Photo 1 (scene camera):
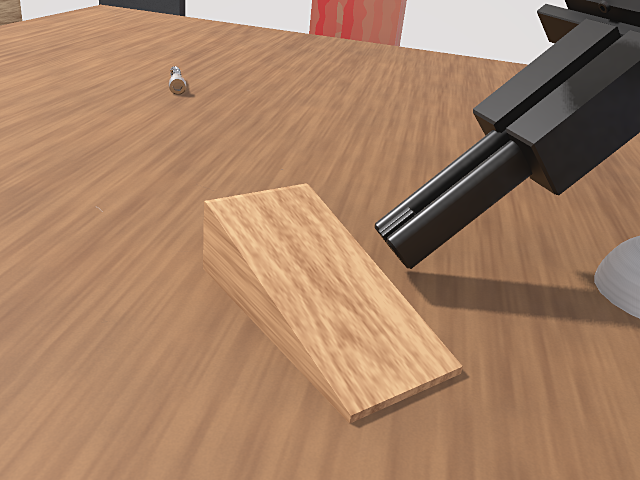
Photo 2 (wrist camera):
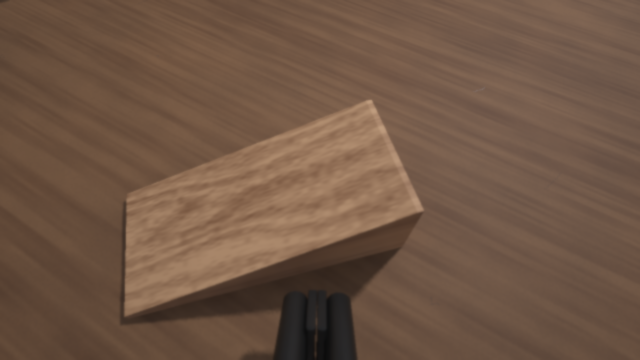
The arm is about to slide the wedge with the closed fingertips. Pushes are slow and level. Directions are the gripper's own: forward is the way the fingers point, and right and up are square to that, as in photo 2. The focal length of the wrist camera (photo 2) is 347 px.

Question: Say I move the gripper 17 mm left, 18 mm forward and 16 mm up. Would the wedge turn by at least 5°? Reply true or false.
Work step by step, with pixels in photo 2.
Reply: The push goes from (316, 315) to (267, 235).
In photo 2, it goes mostly up.
The center of mass is at (294, 201). Projected to the push's height, it's at (293, 196).
The push's line passes left of the center of mass.
Pushing up, left of the center of mass, turns it clockwise.
Answer: true

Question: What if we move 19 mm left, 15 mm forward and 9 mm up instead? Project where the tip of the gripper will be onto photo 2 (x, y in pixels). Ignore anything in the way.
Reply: (257, 258)
